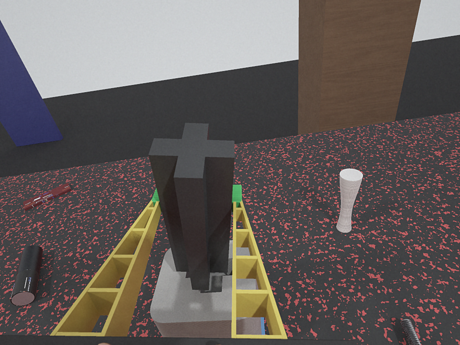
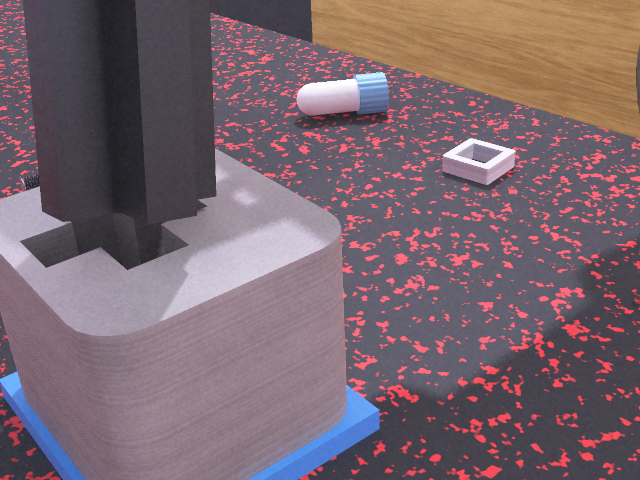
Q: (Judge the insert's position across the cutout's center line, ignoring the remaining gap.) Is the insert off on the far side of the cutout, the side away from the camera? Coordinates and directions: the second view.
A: No
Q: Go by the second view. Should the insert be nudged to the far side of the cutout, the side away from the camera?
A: Yes
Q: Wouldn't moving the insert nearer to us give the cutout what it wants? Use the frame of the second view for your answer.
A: No
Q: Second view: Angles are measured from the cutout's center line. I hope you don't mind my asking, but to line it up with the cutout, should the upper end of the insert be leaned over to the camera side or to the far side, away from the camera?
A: Camera side
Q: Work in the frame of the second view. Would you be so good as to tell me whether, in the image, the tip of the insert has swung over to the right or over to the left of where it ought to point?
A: It has swung 6° over to the left.
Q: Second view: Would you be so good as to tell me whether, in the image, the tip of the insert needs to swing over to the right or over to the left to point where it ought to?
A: It needs to swing 6° over to the right.
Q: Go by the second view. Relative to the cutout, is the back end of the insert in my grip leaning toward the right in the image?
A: Yes
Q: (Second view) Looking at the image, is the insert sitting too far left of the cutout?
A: No
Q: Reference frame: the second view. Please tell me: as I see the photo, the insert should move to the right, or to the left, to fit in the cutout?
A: To the left
